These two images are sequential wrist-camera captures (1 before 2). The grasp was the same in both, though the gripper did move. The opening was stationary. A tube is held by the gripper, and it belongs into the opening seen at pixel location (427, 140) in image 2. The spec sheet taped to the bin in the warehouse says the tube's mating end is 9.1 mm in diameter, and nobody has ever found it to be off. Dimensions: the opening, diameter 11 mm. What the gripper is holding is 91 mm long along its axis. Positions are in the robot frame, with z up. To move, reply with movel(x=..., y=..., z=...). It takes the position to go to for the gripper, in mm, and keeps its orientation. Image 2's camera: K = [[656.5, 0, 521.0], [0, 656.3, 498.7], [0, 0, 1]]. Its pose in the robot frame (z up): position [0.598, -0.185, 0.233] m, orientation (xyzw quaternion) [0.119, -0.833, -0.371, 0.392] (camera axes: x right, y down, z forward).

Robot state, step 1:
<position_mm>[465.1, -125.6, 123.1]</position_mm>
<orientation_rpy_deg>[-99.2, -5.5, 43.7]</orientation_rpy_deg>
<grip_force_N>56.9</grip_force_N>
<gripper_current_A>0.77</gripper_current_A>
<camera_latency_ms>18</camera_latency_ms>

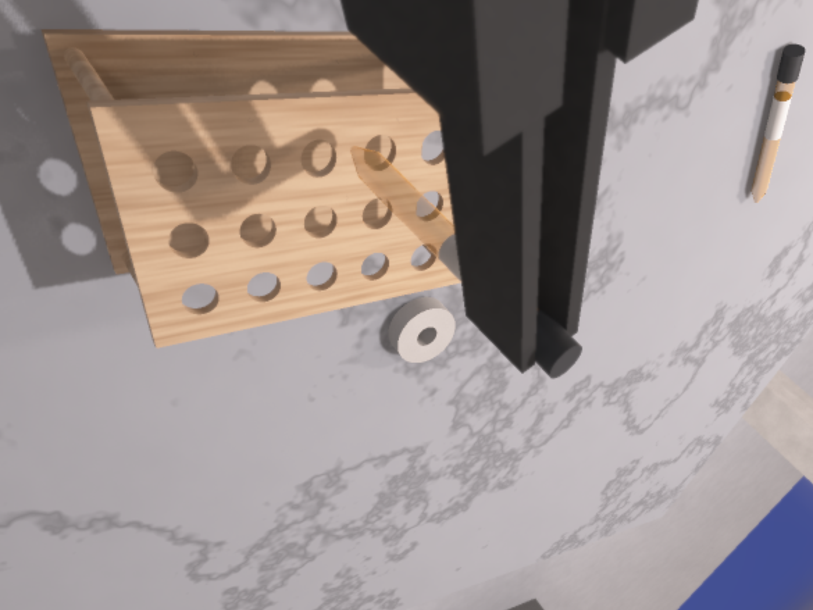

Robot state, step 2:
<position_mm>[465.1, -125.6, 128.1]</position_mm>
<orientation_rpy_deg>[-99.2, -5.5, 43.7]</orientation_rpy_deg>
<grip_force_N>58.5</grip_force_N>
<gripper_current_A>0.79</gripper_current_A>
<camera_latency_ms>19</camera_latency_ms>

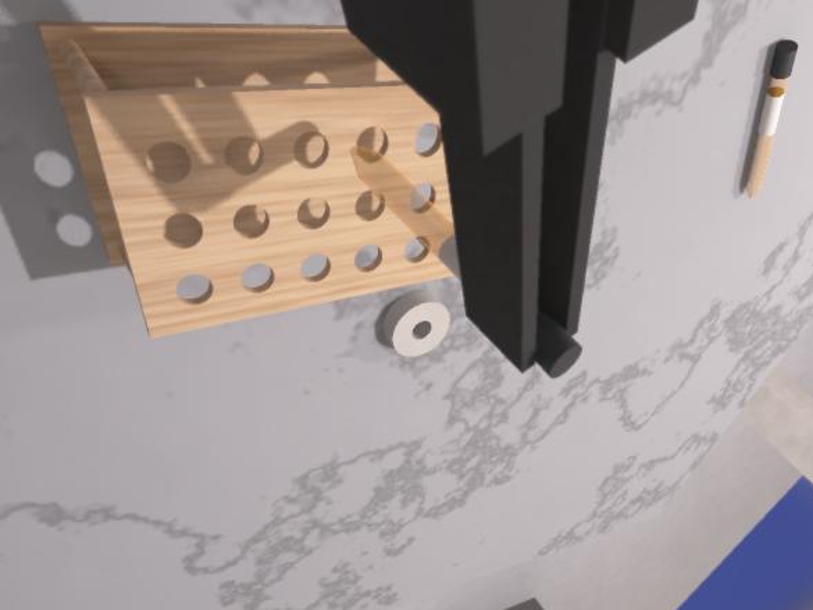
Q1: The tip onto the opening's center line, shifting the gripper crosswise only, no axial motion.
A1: movel(x=433.2, y=-132.4, z=128.1)
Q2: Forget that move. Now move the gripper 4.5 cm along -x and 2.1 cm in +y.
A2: movel(x=420.1, y=-104.6, z=128.1)
